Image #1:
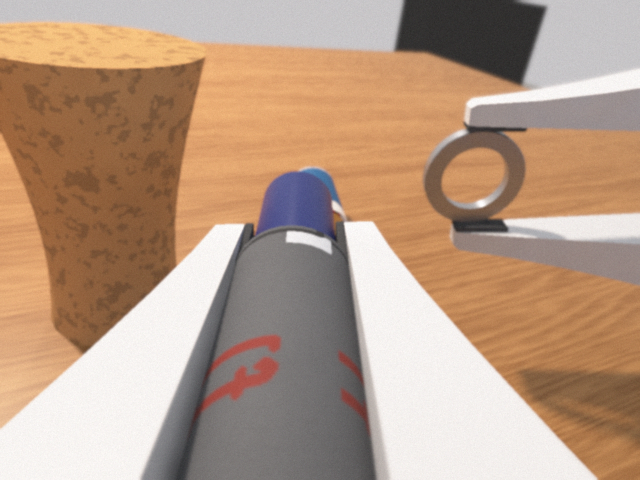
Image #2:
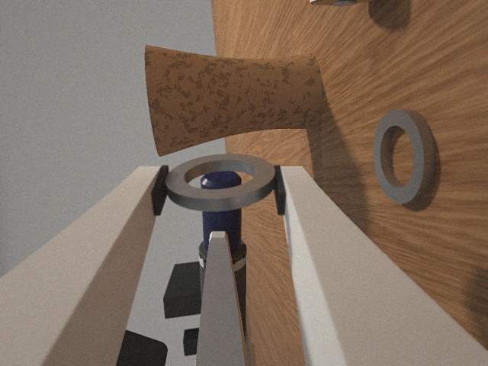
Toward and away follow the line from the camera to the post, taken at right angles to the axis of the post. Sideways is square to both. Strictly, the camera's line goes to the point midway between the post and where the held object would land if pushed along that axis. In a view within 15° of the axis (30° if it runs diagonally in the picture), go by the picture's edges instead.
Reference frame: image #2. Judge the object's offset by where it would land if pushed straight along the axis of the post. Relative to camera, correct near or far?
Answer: Far
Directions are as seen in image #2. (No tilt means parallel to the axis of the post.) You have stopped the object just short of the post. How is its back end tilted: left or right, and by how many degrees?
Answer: Left, 4°
